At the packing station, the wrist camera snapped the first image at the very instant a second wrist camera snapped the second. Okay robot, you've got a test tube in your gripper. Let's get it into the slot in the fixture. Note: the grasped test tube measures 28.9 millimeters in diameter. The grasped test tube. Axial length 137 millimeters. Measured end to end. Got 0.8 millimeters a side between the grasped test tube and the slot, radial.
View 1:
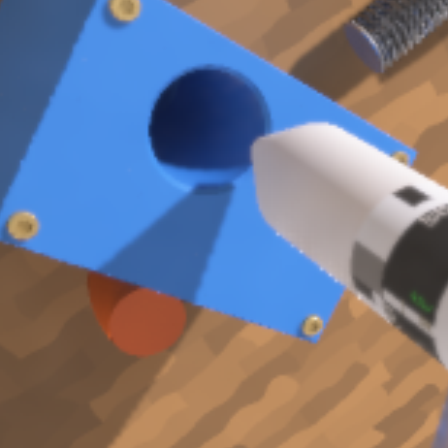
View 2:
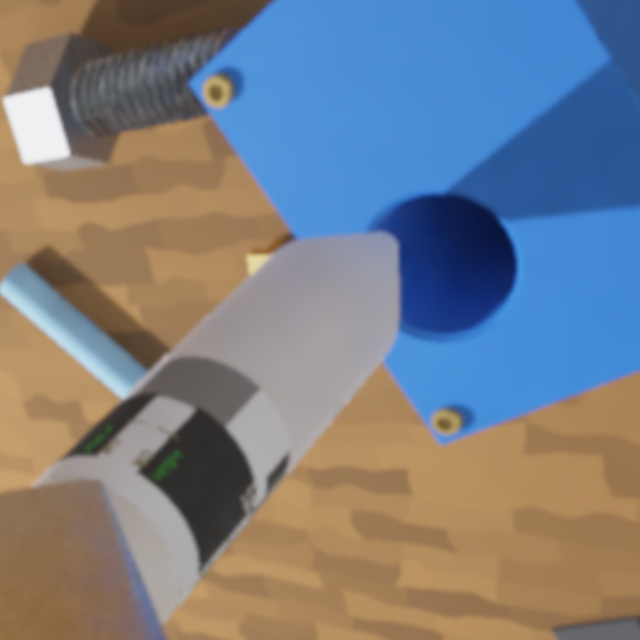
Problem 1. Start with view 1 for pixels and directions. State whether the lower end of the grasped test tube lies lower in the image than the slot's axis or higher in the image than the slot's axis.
lower
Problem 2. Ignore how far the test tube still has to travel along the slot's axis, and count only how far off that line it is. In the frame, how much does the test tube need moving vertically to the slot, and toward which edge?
4.8 mm, toward the top edge
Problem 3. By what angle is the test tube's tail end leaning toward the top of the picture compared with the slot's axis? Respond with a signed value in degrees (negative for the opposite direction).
-1
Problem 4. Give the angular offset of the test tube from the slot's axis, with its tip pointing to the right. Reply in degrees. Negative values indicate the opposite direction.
0
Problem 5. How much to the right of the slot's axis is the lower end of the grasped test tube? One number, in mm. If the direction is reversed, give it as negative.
10.2
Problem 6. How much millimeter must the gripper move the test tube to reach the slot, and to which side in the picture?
10.2 mm to the left
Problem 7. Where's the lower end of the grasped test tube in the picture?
(264, 150)
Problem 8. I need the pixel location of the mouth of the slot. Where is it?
(211, 132)
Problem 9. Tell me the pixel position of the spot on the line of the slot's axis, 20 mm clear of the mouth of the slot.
(244, 155)
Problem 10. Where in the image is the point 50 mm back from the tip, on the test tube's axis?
(365, 219)
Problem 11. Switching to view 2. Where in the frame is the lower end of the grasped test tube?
(380, 248)
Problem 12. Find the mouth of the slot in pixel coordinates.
(436, 269)
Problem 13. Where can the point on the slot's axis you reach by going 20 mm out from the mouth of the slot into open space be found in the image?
(395, 318)
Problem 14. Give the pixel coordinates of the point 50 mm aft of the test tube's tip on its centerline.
(262, 376)
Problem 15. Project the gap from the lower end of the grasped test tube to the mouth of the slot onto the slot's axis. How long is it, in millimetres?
7.8 mm
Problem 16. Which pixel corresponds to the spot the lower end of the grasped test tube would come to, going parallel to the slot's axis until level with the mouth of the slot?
(396, 231)
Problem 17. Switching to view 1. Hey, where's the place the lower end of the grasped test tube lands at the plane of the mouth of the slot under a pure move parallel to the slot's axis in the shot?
(251, 141)
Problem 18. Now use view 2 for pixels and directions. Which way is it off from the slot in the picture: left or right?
Left
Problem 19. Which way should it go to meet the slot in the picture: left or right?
Right
